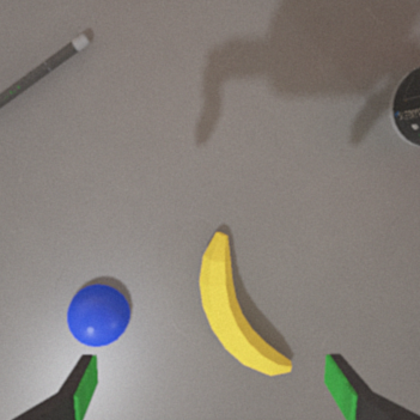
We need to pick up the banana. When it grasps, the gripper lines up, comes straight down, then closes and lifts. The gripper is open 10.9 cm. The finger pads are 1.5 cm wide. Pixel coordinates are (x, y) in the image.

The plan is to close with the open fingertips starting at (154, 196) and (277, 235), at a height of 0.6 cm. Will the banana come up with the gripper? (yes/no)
no
